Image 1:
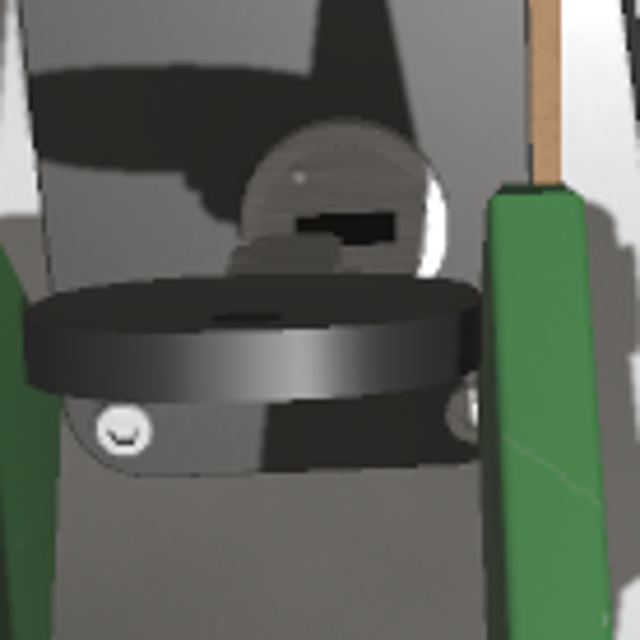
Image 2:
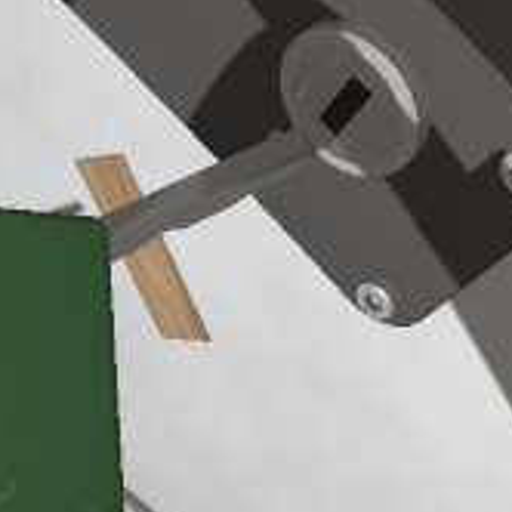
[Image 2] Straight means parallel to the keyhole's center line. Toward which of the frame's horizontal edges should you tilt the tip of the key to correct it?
Toward the top edge

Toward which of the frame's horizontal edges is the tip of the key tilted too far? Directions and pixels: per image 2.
Toward the bottom edge

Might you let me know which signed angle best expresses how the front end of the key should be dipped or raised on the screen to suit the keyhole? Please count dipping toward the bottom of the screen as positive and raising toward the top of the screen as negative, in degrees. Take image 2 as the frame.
-11°

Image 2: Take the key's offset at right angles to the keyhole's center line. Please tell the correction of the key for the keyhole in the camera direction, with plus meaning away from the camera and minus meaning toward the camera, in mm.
-4.3 mm

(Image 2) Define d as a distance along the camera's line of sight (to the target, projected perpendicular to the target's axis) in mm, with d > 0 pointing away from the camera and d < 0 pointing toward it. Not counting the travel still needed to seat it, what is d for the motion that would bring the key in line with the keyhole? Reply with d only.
-4.3

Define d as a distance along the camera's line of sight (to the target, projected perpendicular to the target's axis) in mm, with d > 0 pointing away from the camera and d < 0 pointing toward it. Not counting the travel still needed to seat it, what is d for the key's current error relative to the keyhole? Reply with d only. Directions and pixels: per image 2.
4.3

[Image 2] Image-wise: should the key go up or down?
Up

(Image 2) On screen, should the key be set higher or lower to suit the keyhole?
higher
